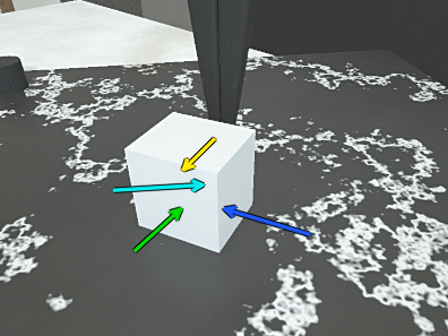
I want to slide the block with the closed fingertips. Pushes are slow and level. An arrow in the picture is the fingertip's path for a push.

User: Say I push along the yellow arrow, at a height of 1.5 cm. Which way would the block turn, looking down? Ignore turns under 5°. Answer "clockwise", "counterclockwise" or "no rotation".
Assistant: counterclockwise
